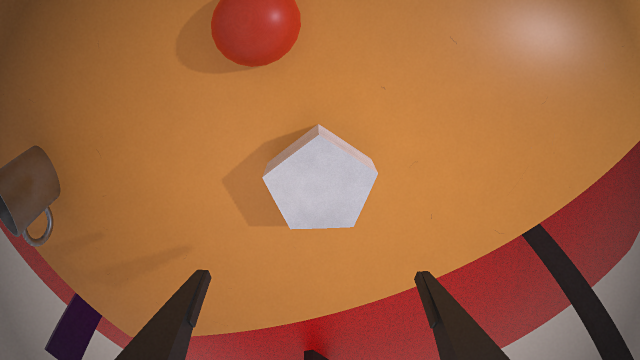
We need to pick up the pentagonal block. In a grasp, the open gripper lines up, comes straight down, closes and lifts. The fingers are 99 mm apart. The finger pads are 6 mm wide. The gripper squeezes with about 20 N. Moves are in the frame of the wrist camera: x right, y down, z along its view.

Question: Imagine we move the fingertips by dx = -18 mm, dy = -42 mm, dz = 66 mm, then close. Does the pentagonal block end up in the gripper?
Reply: No.
